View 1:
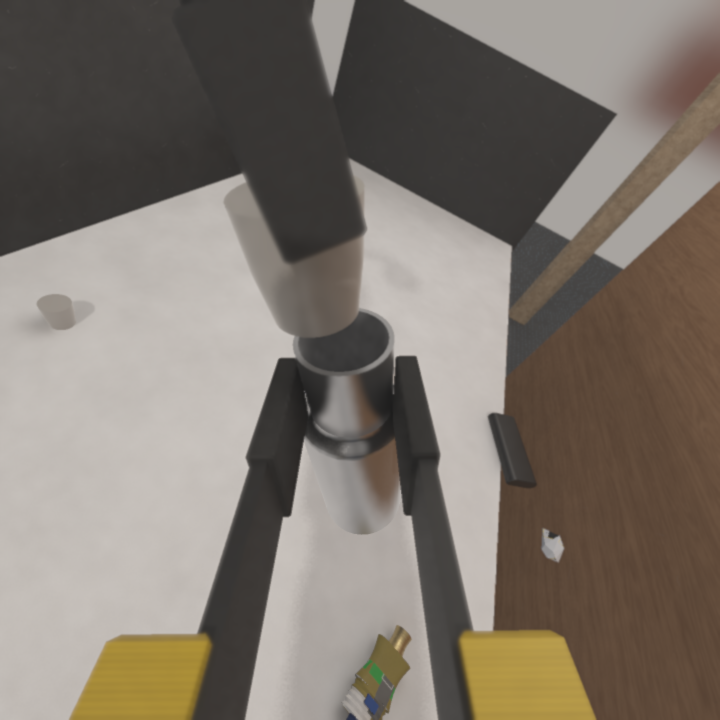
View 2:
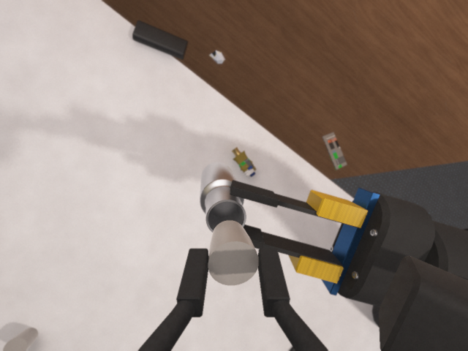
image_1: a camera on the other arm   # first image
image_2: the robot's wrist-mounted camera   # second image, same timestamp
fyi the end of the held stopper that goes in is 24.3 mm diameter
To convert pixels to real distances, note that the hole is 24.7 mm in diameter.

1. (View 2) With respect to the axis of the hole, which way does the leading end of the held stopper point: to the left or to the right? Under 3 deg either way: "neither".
neither
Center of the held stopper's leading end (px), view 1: (316, 309)
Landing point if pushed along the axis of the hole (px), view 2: (226, 226)

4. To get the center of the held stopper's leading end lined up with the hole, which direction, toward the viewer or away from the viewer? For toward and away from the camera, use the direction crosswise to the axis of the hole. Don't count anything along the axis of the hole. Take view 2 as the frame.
Toward

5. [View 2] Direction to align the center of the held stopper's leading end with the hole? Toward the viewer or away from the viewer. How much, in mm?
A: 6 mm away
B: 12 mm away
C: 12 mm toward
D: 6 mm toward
D
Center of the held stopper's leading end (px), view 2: (228, 235)
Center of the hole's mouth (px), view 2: (226, 218)
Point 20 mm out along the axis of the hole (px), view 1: (335, 272)
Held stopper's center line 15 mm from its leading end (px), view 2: (231, 249)
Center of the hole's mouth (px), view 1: (343, 338)
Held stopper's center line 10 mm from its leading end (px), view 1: (309, 272)
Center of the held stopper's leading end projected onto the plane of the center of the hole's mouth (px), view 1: (323, 343)
